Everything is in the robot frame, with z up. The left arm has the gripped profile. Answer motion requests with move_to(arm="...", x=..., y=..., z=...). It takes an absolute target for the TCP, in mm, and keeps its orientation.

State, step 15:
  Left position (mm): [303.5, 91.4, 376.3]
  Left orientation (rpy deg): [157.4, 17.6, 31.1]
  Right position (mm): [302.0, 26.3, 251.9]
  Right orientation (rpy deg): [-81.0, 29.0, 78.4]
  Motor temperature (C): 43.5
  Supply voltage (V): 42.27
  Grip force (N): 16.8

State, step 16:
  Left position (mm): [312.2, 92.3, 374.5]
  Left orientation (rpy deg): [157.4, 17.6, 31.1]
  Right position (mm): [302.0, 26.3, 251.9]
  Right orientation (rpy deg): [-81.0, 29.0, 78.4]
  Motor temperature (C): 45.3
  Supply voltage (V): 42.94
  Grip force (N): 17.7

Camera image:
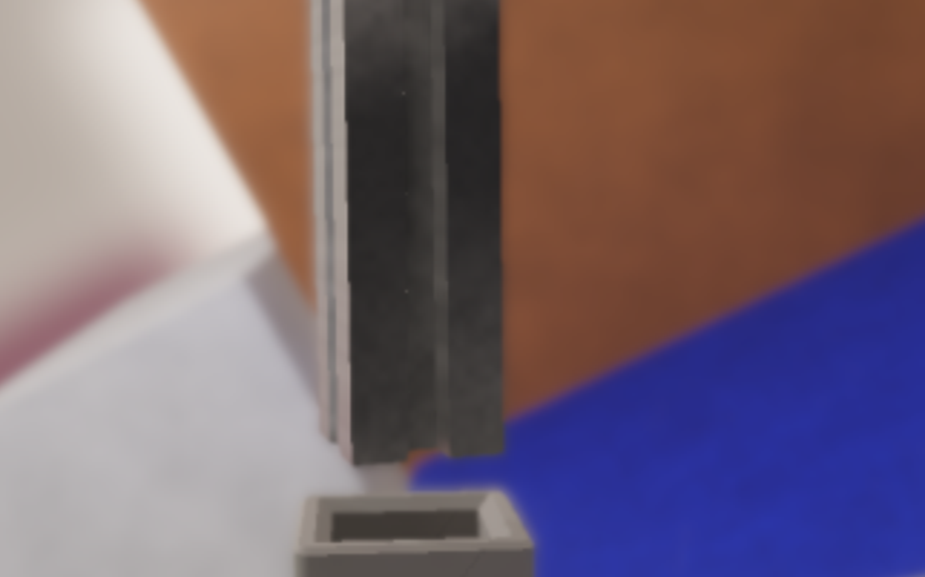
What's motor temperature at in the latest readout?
45.3 C
